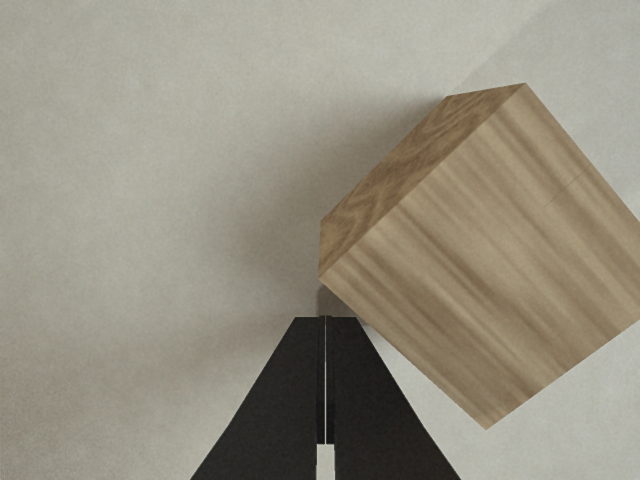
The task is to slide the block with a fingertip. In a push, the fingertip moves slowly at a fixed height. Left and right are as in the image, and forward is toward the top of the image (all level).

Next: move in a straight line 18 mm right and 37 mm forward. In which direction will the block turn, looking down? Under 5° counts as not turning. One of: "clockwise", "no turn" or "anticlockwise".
clockwise

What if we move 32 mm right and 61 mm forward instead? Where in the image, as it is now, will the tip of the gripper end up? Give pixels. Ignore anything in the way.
(448, 127)

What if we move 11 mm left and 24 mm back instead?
(290, 395)

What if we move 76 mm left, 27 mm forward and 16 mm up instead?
(26, 269)
